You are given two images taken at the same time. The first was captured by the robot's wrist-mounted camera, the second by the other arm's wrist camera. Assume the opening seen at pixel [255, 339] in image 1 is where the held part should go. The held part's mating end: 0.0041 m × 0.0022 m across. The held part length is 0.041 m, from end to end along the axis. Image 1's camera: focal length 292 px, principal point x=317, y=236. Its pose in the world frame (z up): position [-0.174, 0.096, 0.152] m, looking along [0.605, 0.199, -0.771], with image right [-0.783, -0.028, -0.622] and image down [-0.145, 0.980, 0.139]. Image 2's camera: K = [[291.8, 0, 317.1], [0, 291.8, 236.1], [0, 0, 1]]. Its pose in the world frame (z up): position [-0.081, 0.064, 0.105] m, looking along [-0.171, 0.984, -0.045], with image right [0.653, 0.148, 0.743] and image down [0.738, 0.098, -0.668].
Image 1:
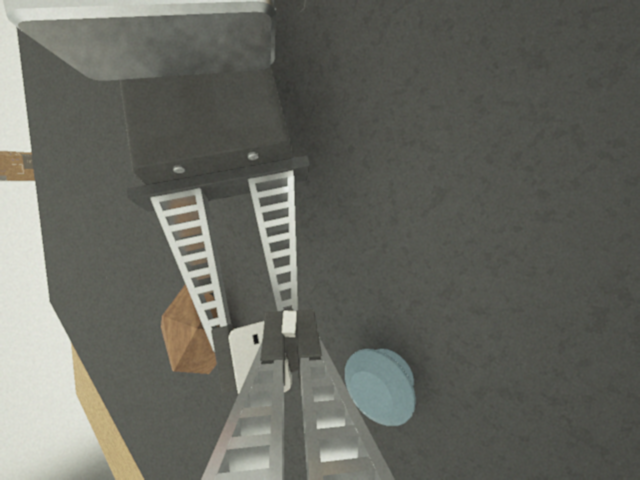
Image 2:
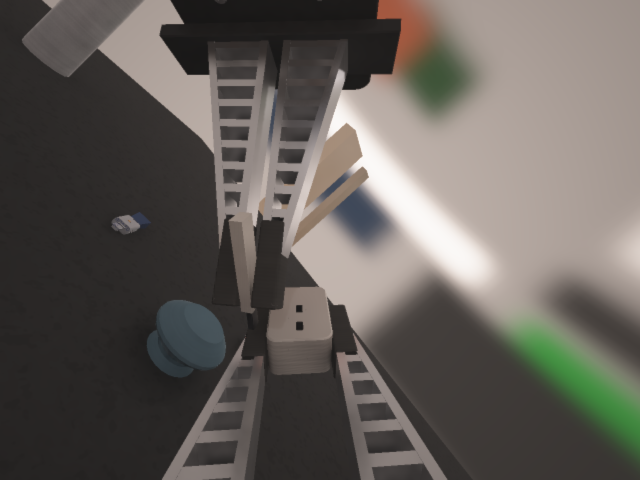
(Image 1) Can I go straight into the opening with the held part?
Not yet. Tilt the held part's back end 3° down in the image, pivoting on its tip. Twist it 17° counterclockwise, as seen from its back end. Move the held part 15.6 mm left and 4.0 mm down in the image. Then push it straight in.

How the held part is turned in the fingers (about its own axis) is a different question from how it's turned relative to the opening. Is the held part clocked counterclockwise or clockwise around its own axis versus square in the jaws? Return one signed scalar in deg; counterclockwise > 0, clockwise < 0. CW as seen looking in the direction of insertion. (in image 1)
-6
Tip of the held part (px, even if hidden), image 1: x=291, y=329
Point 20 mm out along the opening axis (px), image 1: x=249, y=339
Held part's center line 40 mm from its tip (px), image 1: x=289, y=322
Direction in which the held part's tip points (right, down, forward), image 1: [-0.07, 0.36, 0.93]
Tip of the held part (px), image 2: x=253, y=325
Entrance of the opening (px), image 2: x=299, y=325
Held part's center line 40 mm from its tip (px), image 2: x=241, y=221
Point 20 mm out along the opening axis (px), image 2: x=298, y=277
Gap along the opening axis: 0.8 mm
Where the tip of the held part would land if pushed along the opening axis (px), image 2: x=253, y=327
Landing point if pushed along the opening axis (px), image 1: x=291, y=329

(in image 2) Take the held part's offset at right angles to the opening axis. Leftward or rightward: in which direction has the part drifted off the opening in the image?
Leftward
